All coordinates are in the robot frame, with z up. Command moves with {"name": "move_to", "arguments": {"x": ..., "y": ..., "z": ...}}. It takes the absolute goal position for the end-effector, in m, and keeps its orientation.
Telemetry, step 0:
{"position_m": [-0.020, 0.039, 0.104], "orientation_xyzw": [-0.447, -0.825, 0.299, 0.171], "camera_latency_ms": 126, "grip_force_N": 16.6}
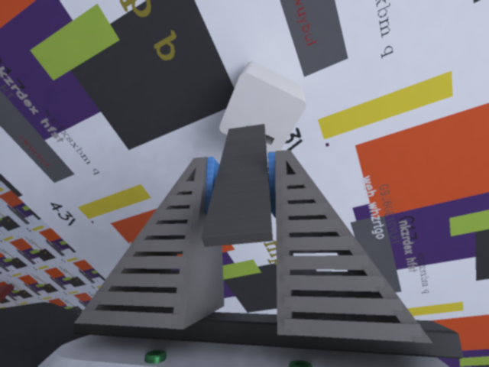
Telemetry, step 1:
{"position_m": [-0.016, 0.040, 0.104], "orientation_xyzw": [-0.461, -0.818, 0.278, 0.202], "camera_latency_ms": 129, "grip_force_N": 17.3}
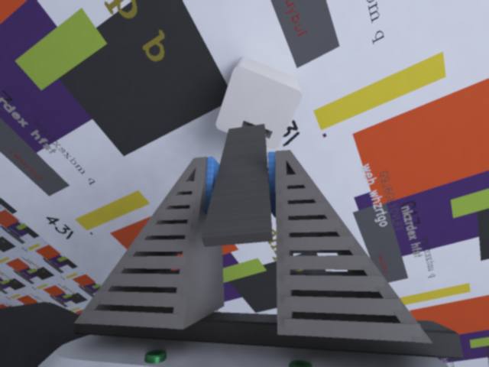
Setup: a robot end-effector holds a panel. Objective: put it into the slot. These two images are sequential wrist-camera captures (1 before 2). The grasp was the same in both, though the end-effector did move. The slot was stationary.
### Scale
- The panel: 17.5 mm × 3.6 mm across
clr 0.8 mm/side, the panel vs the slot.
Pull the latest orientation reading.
[-0.461, -0.818, 0.278, 0.202]
